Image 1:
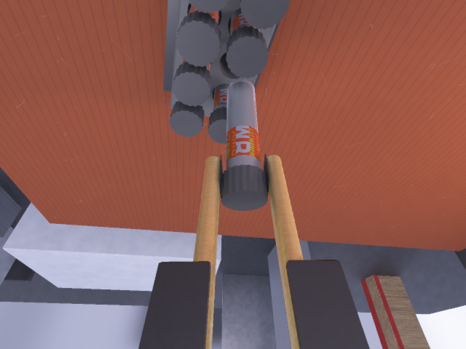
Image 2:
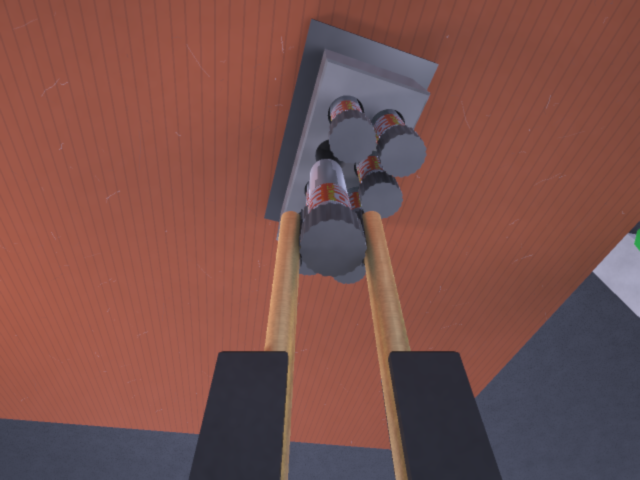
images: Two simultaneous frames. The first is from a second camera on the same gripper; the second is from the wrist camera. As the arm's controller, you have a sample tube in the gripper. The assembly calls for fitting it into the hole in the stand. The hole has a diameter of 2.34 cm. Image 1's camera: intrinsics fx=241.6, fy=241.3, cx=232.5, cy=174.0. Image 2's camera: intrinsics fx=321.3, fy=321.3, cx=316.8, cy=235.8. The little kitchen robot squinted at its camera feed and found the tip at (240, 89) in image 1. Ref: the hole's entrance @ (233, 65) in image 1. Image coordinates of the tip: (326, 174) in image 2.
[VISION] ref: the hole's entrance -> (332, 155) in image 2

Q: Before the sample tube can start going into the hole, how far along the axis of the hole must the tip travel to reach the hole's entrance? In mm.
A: 33.6 mm
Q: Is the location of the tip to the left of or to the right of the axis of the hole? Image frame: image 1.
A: right
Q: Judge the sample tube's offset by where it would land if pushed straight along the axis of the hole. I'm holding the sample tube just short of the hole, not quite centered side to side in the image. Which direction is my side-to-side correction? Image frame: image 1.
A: Leftward.
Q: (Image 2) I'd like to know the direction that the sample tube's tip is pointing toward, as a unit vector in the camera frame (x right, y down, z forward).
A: [0.00, -0.48, 0.88]
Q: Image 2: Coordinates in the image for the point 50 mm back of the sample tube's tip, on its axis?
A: (329, 207)
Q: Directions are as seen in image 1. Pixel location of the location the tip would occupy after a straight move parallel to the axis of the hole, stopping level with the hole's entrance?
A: (239, 67)
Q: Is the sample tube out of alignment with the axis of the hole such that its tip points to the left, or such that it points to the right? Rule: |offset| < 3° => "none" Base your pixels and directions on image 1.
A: none
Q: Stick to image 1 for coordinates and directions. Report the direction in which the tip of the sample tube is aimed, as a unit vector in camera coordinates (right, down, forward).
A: [0.00, -0.85, 0.53]
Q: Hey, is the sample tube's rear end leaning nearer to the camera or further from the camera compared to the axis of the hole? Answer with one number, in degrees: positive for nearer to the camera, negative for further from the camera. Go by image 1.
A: -7.5
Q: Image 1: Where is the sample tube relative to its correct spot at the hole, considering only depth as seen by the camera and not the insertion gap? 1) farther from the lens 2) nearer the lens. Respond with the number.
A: 1
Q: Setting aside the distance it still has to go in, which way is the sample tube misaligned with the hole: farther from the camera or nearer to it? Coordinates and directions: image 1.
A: Farther
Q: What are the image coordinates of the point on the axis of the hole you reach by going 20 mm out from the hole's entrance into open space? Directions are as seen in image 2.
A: (333, 167)
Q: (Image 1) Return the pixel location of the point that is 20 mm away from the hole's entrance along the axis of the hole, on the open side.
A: (233, 78)
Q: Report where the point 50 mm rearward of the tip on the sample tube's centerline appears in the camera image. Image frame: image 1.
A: (242, 144)
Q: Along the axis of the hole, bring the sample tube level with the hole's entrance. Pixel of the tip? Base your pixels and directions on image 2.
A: (325, 153)
